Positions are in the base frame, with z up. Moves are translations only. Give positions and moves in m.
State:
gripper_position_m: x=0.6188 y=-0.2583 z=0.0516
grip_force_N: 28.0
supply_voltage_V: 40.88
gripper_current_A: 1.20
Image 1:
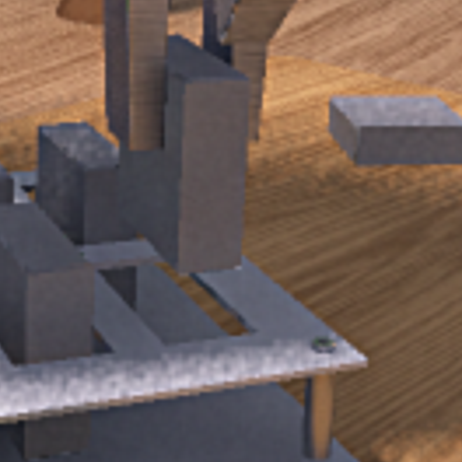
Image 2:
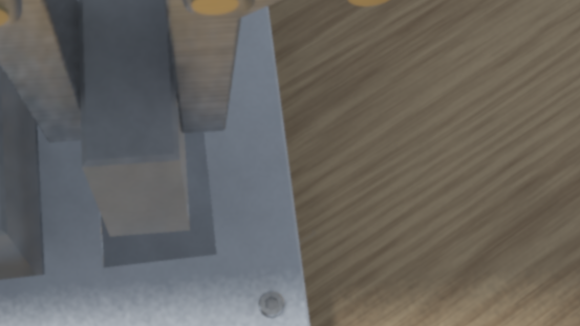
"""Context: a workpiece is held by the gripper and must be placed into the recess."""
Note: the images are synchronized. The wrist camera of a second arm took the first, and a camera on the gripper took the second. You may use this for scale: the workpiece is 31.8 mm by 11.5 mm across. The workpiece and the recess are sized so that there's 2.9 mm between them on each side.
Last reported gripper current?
1.20 A
